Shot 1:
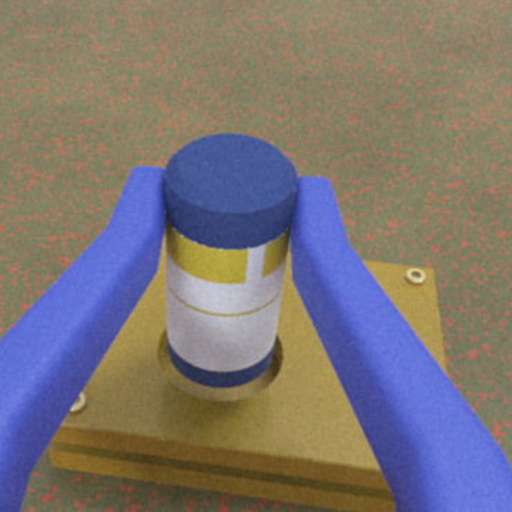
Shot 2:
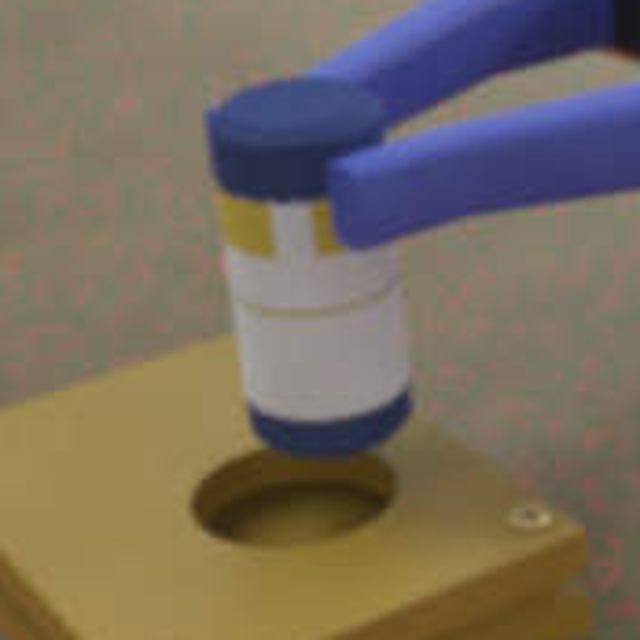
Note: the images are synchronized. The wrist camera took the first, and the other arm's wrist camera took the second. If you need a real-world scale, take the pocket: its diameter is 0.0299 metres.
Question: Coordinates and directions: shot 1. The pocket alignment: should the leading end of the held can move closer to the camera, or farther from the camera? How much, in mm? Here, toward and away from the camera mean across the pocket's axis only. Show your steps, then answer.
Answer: Shot 1: bottom at (219, 352), pocket at (220, 350)
Shot 2: bottom at (332, 426), pocket at (294, 492)
Let g be the gap along the axis, d the offset away from shot 1's camera, and s the offset to the right in shot 1
s ≈ -0.1 mm
In shot 1 it looks -0.4 mm out along the axis: 0.66 g + 0.75 d = -0.4
In shot 2 it looks 8.7 mm out along the axis: 0.86 g - 0.25 d + 0.44 s = 8.7
Solving: g = 8.0 mm, d = -7.5 mm
So: Farther, 7.5 mm
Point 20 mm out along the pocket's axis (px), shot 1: (224, 289)
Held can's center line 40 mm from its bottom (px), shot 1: (229, 207)
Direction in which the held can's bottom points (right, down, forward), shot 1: [-0.04, 0.74, 0.68]
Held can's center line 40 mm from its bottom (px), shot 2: (301, 168)
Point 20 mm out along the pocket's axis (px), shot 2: (278, 369)
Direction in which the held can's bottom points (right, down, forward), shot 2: [0.06, 0.89, 0.46]
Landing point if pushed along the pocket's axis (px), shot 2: (338, 473)
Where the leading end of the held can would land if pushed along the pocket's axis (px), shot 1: (218, 375)
